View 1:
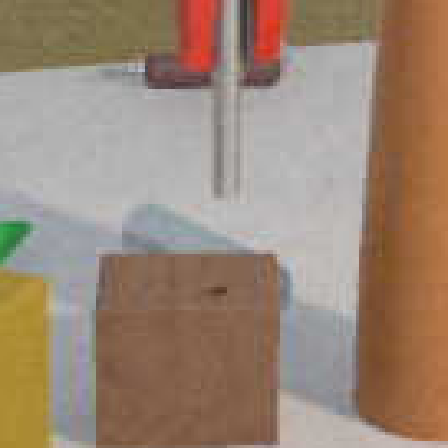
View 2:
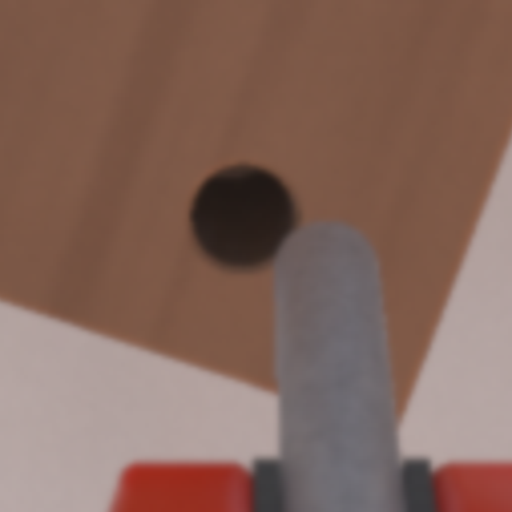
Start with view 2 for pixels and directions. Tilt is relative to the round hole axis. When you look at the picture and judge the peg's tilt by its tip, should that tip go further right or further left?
The tip should go further left.
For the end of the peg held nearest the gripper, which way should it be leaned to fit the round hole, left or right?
right
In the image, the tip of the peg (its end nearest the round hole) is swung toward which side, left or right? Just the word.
right
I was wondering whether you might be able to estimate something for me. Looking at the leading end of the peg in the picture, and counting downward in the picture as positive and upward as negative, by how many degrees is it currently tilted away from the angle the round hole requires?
-5°
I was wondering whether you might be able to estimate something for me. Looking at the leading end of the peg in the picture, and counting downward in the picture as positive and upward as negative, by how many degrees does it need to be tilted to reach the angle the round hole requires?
+5°
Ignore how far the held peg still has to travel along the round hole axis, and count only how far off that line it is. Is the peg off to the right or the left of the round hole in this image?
The right
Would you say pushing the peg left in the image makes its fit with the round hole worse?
No
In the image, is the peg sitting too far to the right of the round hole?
Yes
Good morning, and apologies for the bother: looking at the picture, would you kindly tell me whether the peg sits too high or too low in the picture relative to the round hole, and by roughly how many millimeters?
Too high, by 1 mm
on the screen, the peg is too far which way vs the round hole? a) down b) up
b
